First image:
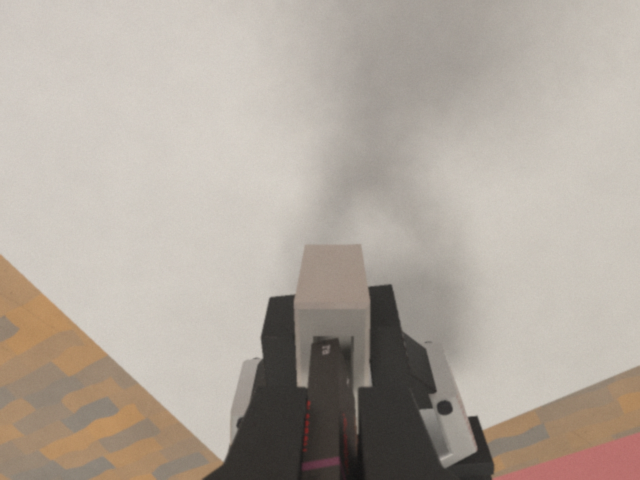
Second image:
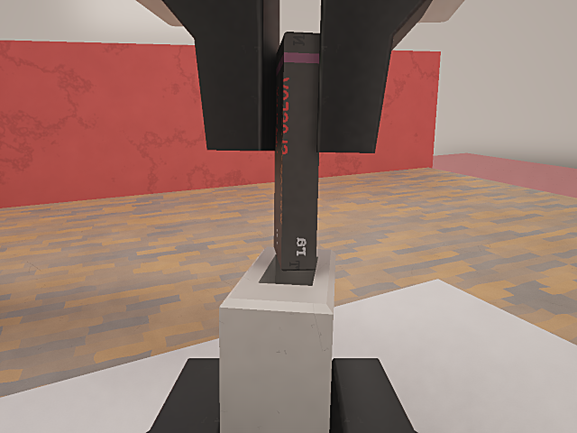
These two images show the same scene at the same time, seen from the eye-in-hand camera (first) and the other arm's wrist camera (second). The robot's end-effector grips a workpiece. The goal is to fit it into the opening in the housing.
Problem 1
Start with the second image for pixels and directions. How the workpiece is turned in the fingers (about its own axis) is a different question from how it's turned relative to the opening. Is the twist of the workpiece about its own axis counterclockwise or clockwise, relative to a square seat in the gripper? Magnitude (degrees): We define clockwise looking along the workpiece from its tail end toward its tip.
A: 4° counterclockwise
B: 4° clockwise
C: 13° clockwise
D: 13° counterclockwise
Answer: D
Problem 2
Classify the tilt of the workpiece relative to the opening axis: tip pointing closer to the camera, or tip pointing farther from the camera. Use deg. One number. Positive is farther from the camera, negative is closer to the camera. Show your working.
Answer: If it were straight, the workpiece would be seen about 75° from end-on
It's seen about 75° from end-on
Its tail end leans 75 - 75 = 0°
Answer: 0
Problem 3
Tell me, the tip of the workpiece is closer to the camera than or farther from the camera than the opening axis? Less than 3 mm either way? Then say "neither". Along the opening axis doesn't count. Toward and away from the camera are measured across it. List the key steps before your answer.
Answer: The second image: tip at x=292, y=258, opening at x=291, y=268
The first image: tip at x=333, y=370, opening at x=333, y=373
Let g be the gap along the axis, d the offset away from the second image's camera, and s the offset to the right in the second image
s ≈ 0.2 mm
In the second image it looks 1.9 mm out along the axis: 0.96 g + 0.28 d = 1.9
In the first image it looks -0.7 mm out along the axis: 0.57 g - 0.82 d - 0.1 s = -0.7
Solving: g = 1.4 mm, d = 1.8 mm
Answer: neither
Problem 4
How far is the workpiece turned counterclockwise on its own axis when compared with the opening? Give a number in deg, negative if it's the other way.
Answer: 13
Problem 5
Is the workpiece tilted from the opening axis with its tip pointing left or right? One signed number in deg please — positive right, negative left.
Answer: 0
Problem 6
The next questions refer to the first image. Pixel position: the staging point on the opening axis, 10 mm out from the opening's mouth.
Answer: x=333, y=401
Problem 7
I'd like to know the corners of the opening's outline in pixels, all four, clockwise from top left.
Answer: x=313, y=336, x=353, y=336, x=353, y=408, x=315, y=408
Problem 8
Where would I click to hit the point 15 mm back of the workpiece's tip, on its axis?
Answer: x=333, y=415
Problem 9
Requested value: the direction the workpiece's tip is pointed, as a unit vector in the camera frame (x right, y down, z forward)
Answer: [0.03, -0.33, 0.94]
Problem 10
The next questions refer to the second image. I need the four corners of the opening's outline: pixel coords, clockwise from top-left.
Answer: x=275, y=254, x=318, y=256, x=312, y=285, x=257, y=282
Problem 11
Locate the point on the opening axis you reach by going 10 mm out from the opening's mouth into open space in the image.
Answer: x=292, y=216
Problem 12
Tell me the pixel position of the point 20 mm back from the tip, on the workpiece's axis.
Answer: x=294, y=154
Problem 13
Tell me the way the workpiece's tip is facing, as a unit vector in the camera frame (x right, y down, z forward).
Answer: [-0.02, 0.99, 0.17]
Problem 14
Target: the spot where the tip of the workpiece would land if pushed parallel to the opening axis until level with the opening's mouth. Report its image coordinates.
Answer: x=292, y=265
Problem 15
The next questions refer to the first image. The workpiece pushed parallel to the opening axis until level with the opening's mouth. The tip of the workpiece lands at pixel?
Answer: x=333, y=366
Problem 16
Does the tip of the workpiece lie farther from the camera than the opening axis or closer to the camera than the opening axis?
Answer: closer
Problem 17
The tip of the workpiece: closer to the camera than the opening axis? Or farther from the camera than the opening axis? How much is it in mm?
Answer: 1.9 mm closer
